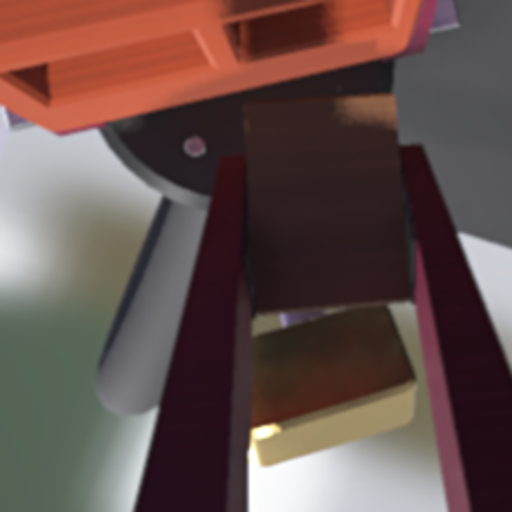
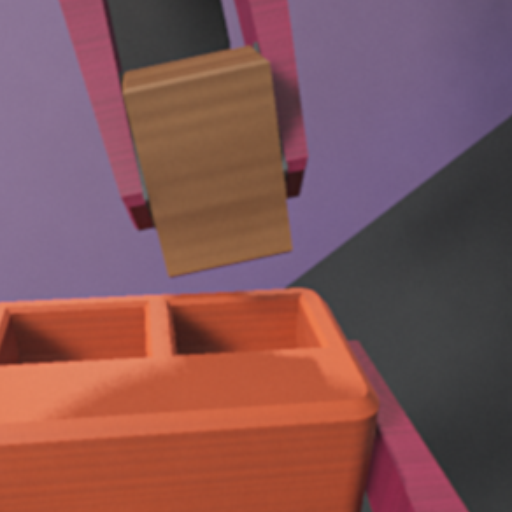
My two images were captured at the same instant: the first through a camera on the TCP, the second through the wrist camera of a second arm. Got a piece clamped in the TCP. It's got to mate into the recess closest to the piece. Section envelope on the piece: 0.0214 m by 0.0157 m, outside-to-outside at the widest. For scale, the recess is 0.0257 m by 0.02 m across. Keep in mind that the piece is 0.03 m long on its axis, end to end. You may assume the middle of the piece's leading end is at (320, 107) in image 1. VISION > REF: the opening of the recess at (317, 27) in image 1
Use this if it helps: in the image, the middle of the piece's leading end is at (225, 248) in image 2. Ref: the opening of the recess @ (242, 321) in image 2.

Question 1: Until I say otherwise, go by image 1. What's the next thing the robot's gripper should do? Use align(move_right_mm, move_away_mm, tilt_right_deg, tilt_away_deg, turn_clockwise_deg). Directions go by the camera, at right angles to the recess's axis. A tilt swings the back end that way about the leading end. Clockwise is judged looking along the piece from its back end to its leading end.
align(2.8, 3.3, 10, 0, 0)
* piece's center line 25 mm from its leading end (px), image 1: (332, 273)
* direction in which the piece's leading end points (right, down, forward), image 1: [-0.08, -0.99, 0.09]
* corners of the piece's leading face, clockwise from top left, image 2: (167, 244), (273, 221), (289, 252), (171, 277)
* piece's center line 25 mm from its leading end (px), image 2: (197, 100)
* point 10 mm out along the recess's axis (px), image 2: (243, 271)
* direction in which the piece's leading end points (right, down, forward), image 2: [0.17, 0.80, 0.58]
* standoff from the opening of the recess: 13 mm
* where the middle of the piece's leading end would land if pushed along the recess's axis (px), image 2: (225, 314)
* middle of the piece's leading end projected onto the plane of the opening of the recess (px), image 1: (298, 24)
